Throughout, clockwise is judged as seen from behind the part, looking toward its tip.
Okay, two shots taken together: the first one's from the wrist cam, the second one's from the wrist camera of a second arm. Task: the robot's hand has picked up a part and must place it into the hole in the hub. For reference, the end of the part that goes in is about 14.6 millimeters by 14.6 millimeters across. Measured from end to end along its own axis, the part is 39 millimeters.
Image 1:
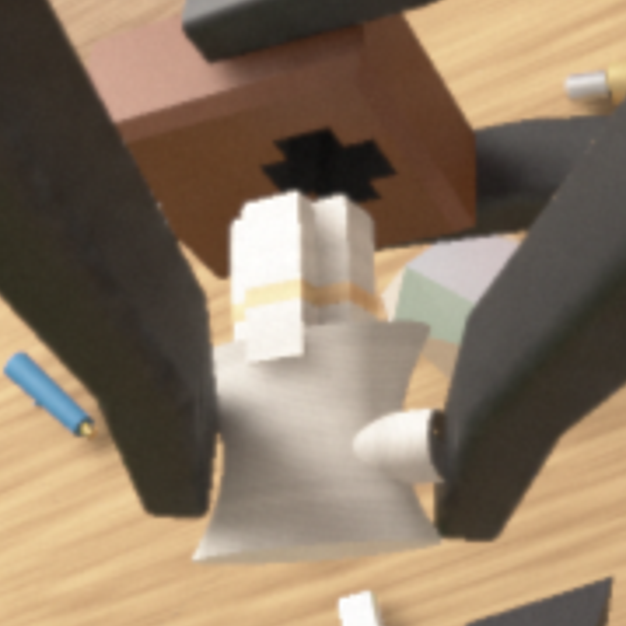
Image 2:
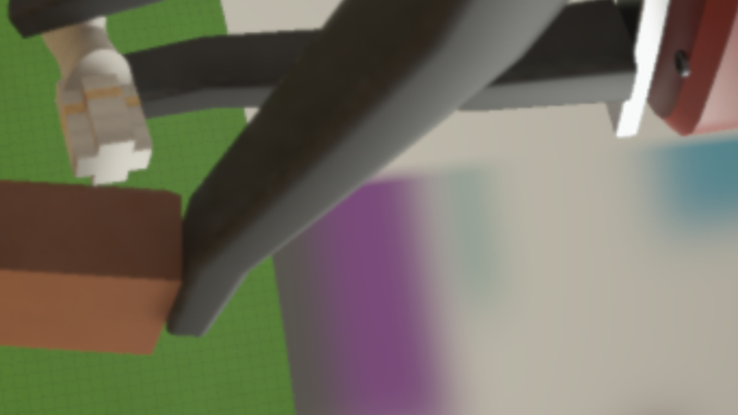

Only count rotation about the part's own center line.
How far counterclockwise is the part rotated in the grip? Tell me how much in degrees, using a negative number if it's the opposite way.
28.4
